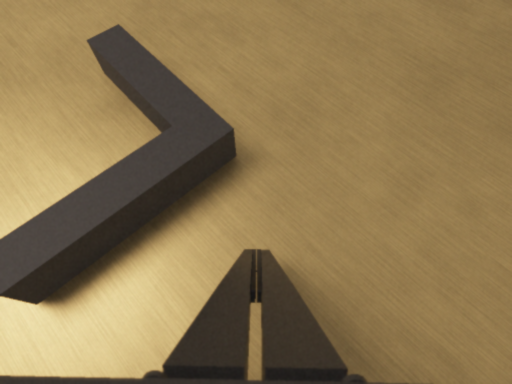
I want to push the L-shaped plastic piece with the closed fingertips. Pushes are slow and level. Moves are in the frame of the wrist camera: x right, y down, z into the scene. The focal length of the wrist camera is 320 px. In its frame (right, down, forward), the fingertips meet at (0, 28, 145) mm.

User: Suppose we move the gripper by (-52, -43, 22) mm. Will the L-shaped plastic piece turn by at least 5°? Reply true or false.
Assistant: false

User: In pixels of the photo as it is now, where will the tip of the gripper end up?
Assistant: (157, 162)

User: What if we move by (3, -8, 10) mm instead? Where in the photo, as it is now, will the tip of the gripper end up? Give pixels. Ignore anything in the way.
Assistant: (262, 233)

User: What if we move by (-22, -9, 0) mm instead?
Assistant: (208, 233)

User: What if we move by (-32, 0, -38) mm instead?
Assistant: (160, 275)

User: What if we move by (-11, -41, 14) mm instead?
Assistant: (234, 165)

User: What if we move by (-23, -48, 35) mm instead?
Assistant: (215, 156)
